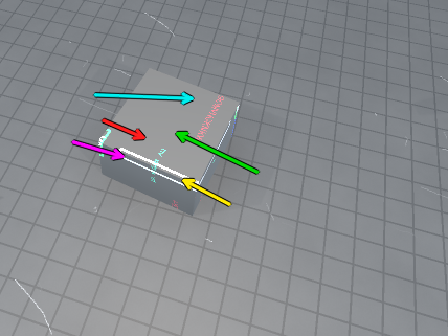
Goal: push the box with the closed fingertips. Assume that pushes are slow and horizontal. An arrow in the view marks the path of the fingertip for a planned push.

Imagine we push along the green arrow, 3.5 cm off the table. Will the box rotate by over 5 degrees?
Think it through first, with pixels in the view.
The push goes from (257, 171) to (177, 133).
In the view, it goes mostly left.
The center of mass is at (169, 138). Projected to the push's height, it's at (170, 130).
The push's line passes through the center of mass.
Pushing left, through the center of mass, slides it with almost no turn.
Answer: No.
